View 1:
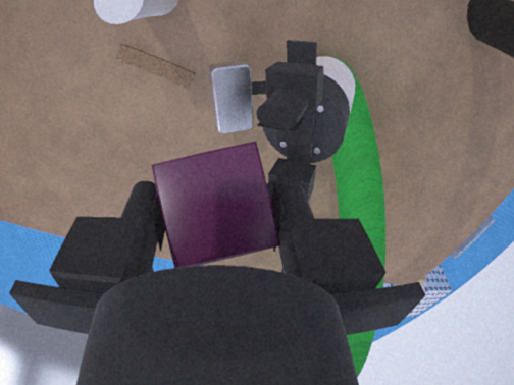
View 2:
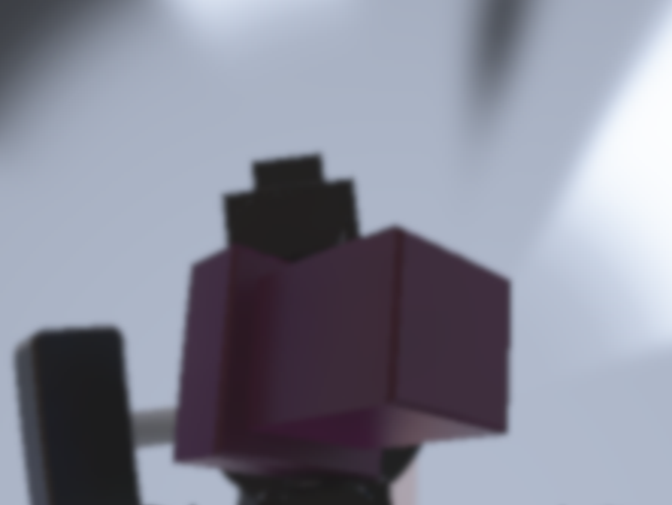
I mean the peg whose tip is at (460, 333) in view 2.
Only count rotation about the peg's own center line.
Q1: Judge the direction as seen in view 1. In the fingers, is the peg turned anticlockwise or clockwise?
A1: Anticlockwise
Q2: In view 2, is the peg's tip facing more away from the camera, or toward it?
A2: Toward
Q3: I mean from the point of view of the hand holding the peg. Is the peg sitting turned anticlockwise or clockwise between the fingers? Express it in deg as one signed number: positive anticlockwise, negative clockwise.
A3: +13.4
